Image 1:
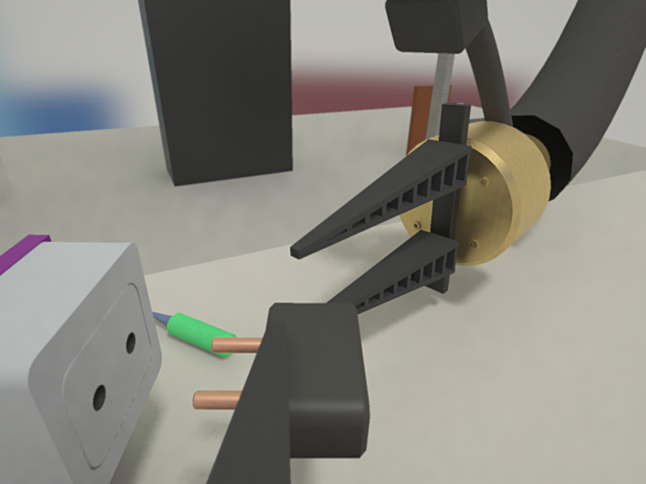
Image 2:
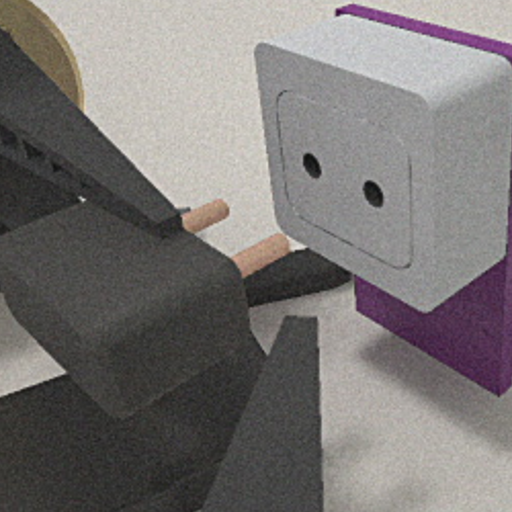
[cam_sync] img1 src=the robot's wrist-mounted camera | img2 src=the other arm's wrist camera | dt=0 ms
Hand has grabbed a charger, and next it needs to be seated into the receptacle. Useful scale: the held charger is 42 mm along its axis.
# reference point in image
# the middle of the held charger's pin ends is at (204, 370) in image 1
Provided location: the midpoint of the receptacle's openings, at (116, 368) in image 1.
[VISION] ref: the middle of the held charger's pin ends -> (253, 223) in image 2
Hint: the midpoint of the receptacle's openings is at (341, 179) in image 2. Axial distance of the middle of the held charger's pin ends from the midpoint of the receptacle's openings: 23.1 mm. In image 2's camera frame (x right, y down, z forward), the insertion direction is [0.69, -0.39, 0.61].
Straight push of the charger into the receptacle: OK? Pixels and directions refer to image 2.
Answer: Yes. It's lined up and straight, so slide it straight in.
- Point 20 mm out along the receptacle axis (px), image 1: (192, 368)
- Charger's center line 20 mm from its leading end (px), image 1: (279, 370)
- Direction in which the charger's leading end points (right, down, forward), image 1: [-1.00, -0.01, -0.02]
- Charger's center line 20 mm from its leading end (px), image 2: (162, 269)
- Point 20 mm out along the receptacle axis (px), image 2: (267, 217)
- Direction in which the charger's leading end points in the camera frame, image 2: [0.70, -0.39, 0.60]
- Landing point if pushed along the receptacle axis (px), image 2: (340, 179)
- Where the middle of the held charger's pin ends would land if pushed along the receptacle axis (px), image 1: (115, 369)
